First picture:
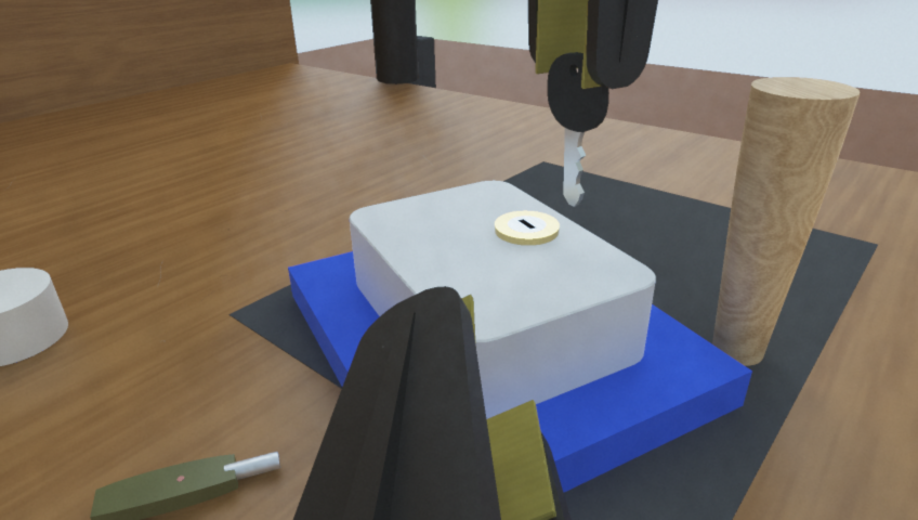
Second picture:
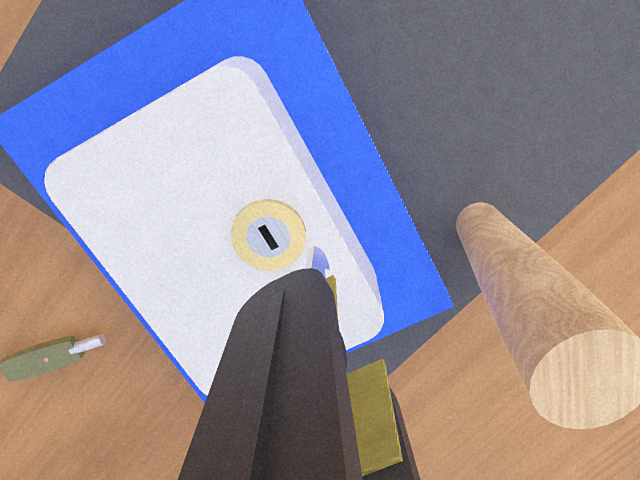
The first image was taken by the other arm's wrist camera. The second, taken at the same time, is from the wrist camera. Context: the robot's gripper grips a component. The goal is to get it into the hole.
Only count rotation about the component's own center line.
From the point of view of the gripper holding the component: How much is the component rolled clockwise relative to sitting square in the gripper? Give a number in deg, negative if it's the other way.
-8
